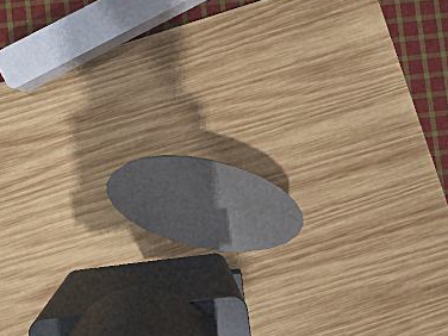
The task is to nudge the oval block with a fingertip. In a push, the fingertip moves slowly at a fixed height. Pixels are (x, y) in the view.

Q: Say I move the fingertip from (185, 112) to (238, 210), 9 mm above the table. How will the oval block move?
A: It slides, and turns clockwise by about 20° (seen from above).
